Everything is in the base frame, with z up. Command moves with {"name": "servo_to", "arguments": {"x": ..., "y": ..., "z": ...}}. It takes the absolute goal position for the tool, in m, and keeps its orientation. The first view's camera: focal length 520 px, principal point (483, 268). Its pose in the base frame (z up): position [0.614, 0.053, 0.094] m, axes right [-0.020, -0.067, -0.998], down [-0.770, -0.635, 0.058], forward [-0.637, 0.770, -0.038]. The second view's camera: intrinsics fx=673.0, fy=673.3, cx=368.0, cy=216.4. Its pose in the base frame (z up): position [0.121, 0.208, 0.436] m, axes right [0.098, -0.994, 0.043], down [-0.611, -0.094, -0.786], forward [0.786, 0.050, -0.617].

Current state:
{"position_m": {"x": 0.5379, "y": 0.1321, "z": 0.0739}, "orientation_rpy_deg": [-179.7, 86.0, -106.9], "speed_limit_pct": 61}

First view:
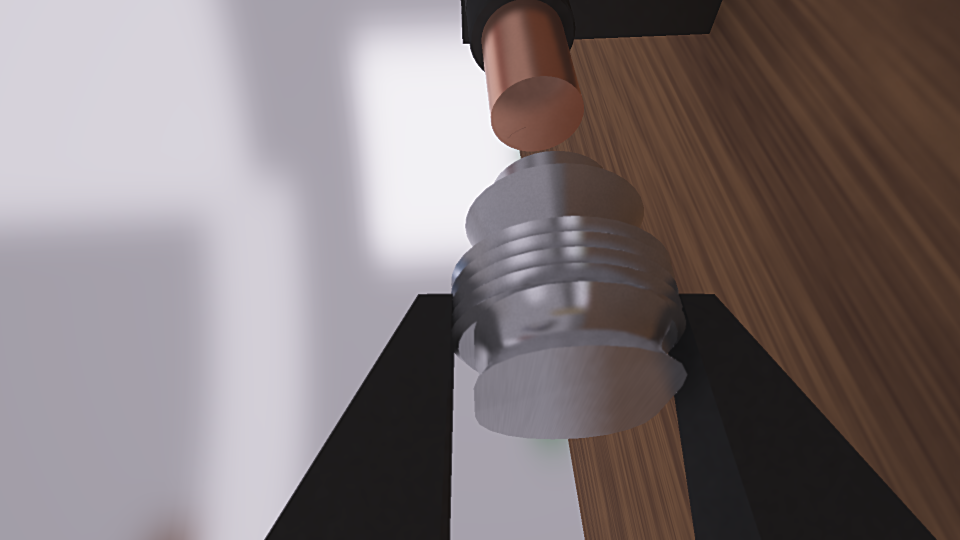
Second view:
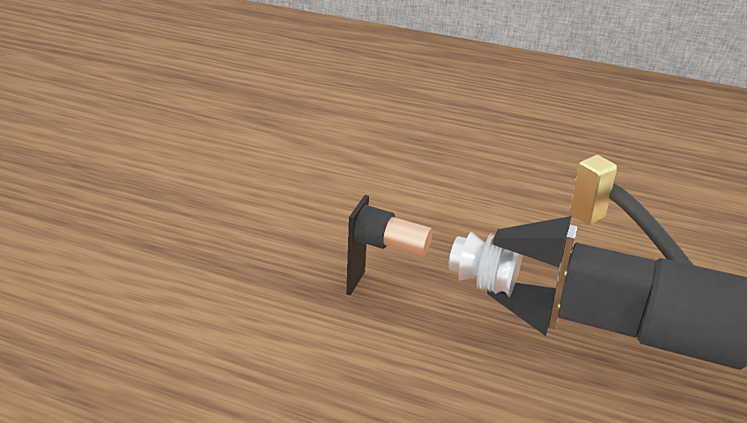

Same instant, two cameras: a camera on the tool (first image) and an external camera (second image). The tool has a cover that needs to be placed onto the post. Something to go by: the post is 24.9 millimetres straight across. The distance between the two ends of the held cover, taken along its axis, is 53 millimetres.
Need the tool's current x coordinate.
0.5379
